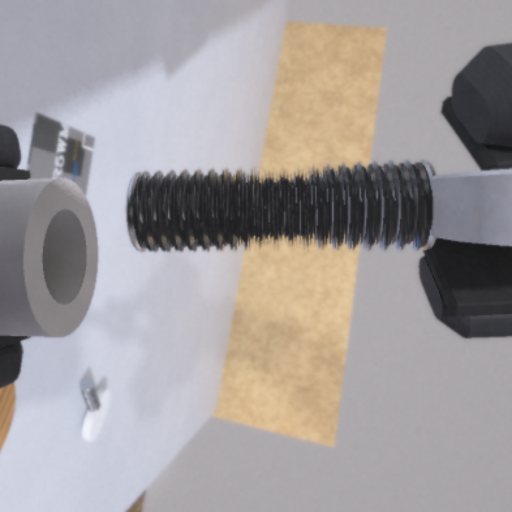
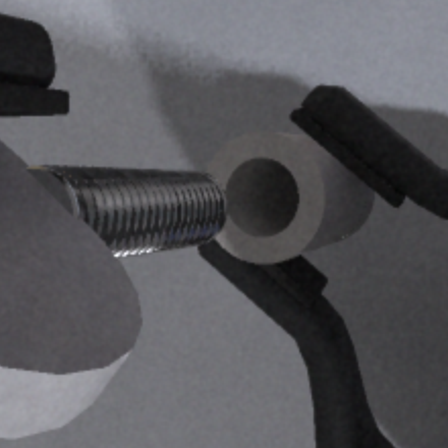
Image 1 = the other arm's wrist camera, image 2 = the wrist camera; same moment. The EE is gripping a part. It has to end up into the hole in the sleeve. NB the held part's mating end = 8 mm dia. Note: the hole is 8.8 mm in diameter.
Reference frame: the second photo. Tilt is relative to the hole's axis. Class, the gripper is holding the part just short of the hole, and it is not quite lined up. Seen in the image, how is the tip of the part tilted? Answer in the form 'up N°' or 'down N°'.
down 2°
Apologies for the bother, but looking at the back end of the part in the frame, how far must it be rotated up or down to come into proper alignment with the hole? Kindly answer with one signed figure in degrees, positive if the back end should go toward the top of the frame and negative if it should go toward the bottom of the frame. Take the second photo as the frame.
-2°
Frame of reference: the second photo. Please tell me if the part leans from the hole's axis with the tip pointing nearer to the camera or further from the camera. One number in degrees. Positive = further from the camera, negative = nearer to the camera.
-1
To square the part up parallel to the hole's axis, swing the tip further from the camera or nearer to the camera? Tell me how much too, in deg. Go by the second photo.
Further, 1°
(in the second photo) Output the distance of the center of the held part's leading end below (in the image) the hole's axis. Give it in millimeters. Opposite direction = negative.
0.3
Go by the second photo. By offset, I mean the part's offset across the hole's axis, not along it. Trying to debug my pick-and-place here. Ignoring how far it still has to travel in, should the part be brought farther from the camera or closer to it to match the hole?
Closer
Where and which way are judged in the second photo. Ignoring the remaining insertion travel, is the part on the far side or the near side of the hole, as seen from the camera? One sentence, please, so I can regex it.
It is on the far side.
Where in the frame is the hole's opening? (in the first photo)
(66, 256)
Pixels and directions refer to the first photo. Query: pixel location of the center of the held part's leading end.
(137, 211)
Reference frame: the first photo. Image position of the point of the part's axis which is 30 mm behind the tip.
(483, 203)
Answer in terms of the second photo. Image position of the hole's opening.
(261, 197)
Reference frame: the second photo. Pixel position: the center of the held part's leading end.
(195, 208)
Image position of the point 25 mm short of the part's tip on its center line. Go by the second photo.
(39, 217)
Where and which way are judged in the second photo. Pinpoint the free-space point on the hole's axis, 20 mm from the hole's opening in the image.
(175, 206)
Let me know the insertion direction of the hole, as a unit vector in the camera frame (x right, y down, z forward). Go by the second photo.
[0.34, 0.03, 0.94]
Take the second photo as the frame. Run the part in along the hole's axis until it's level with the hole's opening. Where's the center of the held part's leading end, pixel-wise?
(219, 205)
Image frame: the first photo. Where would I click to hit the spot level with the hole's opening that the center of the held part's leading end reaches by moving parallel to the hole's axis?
(80, 213)
